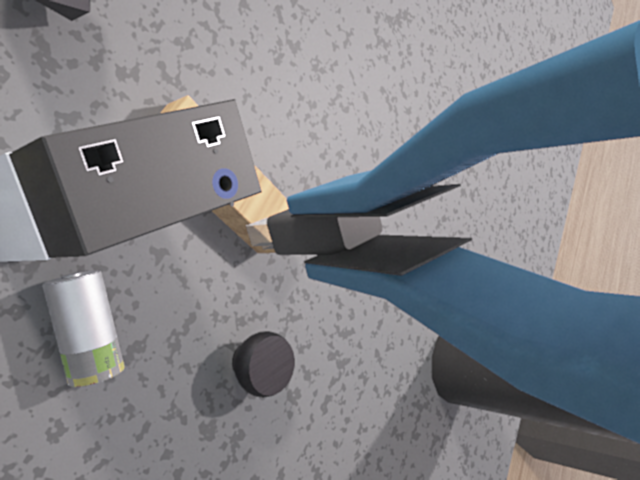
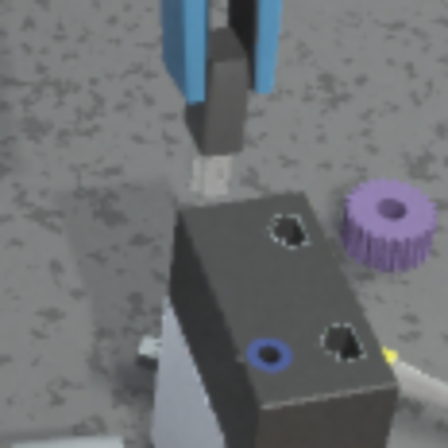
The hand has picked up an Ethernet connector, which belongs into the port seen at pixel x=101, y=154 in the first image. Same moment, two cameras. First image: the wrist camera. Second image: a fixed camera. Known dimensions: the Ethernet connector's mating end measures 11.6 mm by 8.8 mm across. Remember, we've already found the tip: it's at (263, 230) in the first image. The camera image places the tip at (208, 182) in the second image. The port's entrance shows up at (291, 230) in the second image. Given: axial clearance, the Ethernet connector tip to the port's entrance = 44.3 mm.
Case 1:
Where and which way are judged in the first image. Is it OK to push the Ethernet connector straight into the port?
Not yet. Swing the Ethernet connector's rear end 4 degrees farther from the camera, pivoting on its tip. Move the Ethernet connector 33.7 mm up in the image and 24.9 mm closer to the camera. Then slide it straight in.
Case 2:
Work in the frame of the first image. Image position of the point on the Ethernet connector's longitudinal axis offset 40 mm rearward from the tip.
(351, 223)
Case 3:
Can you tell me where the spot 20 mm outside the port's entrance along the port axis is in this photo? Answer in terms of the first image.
(128, 144)
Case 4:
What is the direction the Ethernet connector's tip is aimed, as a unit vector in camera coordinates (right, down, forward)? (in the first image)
[-0.65, 0.03, 0.76]
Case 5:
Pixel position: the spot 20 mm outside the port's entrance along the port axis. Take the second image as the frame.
(299, 178)
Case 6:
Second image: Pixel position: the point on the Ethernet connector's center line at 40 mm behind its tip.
(220, 55)
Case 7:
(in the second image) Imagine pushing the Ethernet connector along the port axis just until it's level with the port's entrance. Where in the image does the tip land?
(194, 302)
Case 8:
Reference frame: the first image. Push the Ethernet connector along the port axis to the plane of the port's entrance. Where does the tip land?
(188, 236)
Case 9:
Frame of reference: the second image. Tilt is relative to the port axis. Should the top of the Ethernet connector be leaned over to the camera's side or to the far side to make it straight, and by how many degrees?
To the camera's side, 4 degrees.
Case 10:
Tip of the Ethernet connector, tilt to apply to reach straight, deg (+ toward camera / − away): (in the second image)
-4°
